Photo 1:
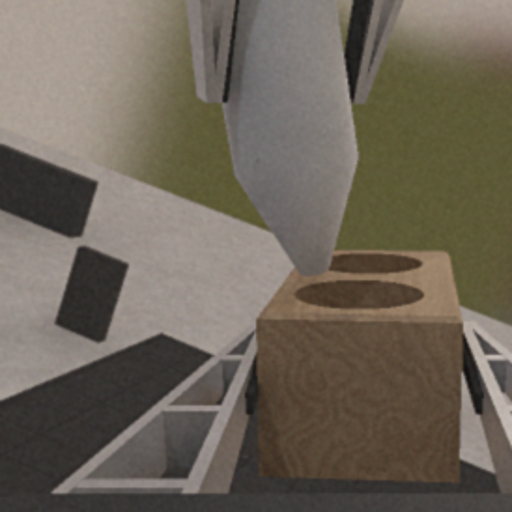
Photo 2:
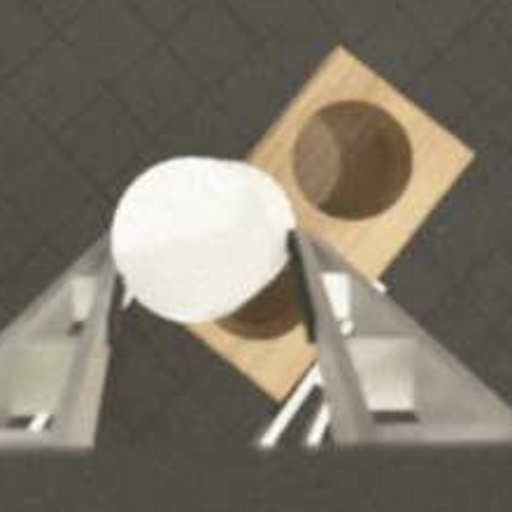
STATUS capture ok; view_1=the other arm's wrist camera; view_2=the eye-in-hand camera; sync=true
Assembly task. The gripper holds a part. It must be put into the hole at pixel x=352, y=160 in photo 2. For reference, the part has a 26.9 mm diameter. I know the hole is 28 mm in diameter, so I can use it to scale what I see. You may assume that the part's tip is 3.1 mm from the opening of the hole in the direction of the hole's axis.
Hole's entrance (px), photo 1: (368, 262)
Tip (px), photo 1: (314, 271)
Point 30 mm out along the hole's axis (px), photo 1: (369, 145)
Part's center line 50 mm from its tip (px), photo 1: (277, 44)
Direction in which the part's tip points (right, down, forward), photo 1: [0.14, 0.96, 0.26]
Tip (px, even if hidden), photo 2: (243, 222)
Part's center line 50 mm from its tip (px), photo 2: (204, 235)
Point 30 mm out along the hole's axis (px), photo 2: (373, 157)
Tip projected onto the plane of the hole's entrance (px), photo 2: (243, 222)
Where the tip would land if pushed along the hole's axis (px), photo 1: (314, 284)
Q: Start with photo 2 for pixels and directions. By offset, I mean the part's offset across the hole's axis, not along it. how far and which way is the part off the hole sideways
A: 25.0 mm left
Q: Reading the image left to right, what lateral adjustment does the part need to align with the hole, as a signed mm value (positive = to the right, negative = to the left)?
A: +25.0 mm
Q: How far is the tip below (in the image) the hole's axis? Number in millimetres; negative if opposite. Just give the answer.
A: 14.2
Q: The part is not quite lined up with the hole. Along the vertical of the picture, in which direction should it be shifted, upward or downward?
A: Upward
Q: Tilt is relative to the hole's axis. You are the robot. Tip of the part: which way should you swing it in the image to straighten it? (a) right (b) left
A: b
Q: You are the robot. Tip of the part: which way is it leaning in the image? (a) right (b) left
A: a
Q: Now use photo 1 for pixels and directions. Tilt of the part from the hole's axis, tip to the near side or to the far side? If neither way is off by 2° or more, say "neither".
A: Far side
